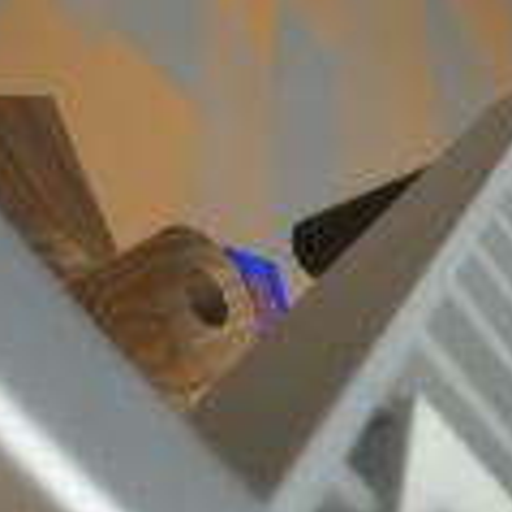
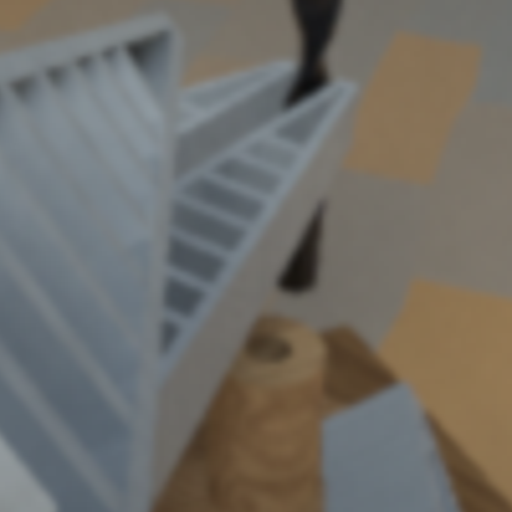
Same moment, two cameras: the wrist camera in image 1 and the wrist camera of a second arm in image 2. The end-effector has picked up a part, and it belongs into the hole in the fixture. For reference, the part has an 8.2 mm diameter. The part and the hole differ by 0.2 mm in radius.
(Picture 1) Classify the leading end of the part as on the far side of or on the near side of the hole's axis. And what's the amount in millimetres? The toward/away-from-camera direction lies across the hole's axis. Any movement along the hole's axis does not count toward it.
4.3 mm to the far side

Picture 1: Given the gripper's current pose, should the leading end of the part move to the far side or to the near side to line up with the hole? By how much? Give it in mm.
4.3 mm to the near side
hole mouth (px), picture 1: [206, 297]
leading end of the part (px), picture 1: [306, 252]
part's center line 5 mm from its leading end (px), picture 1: [337, 239]
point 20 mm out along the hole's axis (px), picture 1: [324, 234]
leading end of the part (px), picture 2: [294, 281]
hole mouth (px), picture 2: [268, 349]
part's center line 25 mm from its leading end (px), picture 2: [303, 170]
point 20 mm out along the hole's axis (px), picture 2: [273, 260]
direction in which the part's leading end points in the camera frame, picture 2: [-0.04, 0.80, 0.59]
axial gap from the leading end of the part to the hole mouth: 14.3 mm
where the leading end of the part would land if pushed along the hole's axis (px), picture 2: [290, 344]
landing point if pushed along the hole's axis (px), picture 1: [224, 295]
